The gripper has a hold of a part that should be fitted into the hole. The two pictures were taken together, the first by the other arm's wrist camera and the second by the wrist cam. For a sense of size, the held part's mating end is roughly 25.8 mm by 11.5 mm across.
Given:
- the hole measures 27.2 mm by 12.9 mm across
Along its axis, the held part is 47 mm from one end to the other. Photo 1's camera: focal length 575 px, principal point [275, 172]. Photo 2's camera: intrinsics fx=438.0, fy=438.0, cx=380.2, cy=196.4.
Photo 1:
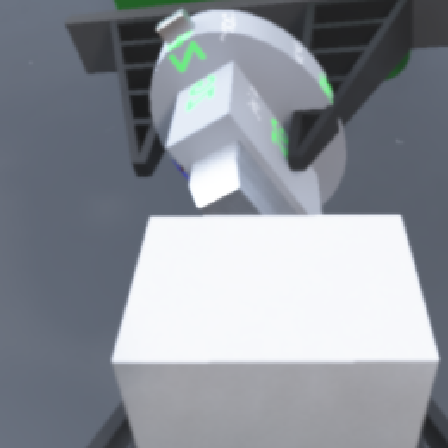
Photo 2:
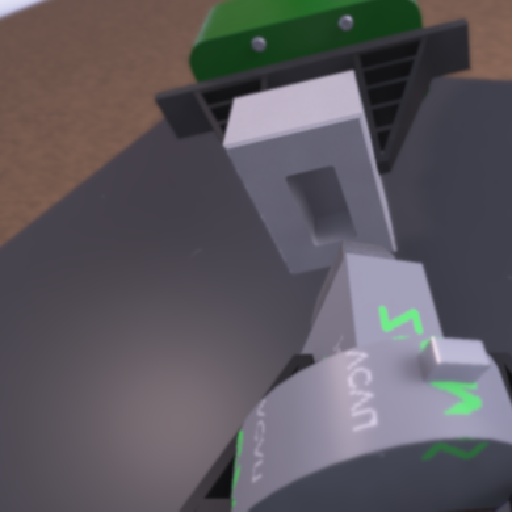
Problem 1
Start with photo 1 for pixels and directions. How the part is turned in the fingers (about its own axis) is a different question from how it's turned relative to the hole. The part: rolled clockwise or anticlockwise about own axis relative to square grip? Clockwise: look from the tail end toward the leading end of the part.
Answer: clockwise

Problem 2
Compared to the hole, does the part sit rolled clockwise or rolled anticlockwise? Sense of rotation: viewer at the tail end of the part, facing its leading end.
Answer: clockwise

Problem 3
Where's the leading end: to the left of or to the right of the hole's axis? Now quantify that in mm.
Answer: 5.1 mm left

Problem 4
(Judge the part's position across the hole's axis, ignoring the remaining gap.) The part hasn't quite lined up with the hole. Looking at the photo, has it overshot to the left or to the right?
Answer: It has overshot to the left.

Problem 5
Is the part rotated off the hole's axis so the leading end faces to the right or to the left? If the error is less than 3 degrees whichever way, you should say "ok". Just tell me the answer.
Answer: ok
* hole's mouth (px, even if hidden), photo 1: [274, 334]
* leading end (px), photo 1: [248, 232]
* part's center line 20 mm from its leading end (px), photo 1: [250, 171]
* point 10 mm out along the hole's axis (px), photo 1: [275, 287]
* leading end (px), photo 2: [348, 274]
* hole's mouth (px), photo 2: [323, 208]
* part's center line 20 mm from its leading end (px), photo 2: [357, 353]
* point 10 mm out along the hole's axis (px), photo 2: [324, 235]
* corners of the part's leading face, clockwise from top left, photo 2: [342, 240], [382, 246], [353, 303], [316, 299]
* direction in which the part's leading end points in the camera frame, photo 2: [-0.15, -0.65, 0.75]
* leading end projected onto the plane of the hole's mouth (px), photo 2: [341, 204]
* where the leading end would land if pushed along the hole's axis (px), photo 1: [243, 334]
